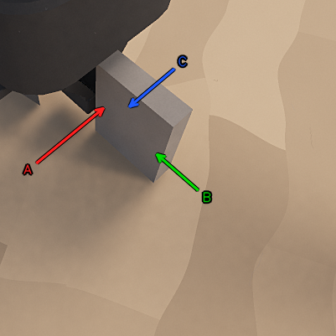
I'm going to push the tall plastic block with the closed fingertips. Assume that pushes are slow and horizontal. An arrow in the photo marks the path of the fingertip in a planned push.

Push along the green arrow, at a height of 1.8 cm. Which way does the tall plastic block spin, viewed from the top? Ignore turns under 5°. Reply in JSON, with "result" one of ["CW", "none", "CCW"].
{"result": "none"}
